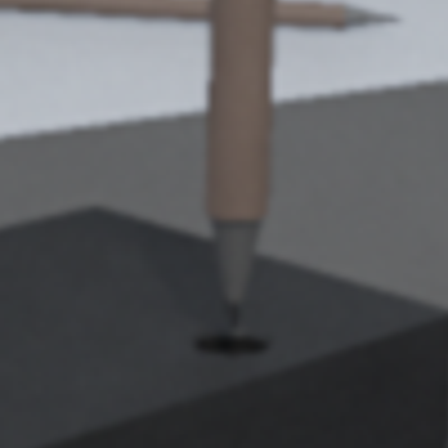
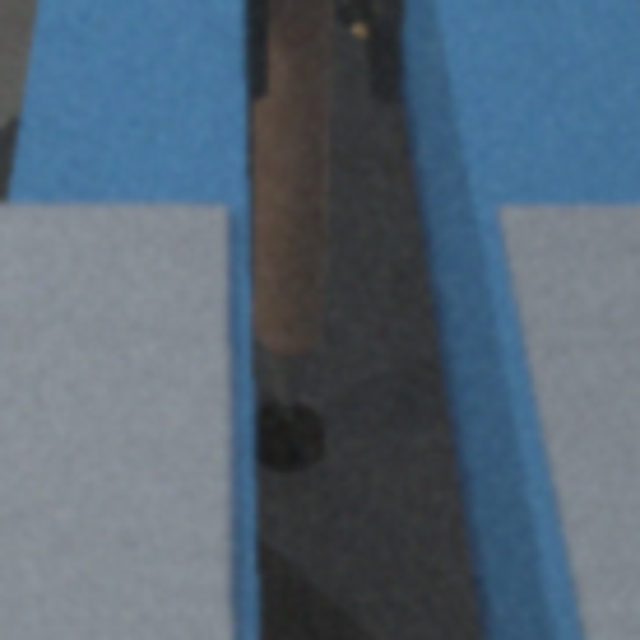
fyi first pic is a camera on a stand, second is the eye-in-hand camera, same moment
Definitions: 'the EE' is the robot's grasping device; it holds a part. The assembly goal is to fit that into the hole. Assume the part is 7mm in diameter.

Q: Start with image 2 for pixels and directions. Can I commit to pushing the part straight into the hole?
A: Yes. It's lined up and straight, so slide it straight in.
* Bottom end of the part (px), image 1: (232, 328)
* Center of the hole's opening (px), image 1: (231, 341)
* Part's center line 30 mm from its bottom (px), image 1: (241, 64)
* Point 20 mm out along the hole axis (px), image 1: (237, 167)
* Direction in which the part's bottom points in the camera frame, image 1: [-0.09, 0.97, 0.23]
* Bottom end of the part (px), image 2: (287, 420)
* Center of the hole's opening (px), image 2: (286, 430)
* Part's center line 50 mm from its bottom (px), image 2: (294, 27)
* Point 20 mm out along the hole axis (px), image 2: (289, 285)
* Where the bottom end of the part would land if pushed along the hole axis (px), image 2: (287, 431)
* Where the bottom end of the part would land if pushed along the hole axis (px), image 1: (232, 341)
